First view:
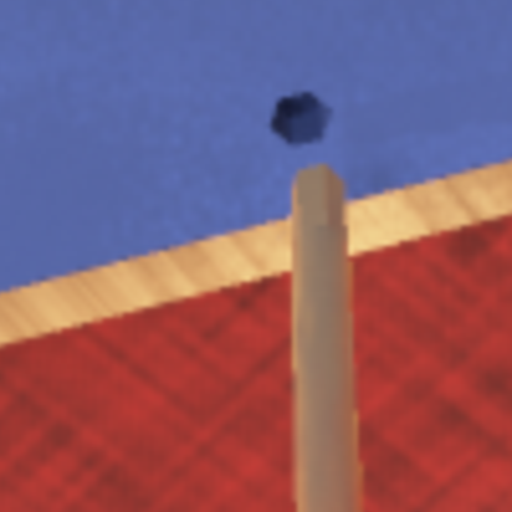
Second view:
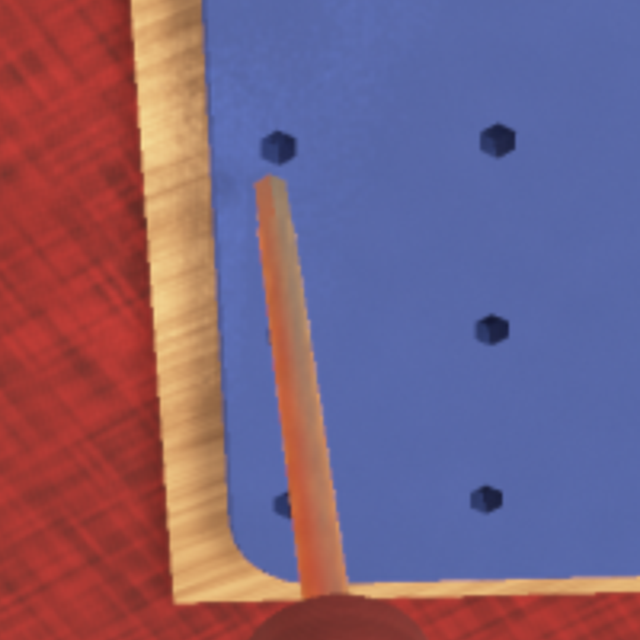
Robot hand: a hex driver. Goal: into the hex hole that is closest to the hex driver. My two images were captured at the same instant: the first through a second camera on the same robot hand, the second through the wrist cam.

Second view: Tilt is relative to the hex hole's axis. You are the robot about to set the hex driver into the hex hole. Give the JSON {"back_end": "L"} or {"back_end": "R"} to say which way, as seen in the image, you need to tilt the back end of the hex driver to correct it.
{"back_end": "L"}
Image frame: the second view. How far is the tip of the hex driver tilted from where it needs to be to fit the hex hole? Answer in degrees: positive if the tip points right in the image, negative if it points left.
-3°
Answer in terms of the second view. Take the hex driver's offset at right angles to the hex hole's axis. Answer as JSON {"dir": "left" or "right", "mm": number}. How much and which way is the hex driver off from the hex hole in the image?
{"dir": "left", "mm": 0.9}
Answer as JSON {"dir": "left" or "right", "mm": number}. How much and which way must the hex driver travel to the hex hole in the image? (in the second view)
{"dir": "right", "mm": 0.9}
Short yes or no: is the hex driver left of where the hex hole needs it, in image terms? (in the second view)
Yes
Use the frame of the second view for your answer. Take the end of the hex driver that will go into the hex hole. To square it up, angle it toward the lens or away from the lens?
Toward the lens
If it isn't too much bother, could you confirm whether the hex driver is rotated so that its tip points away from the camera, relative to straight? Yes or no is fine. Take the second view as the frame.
Yes
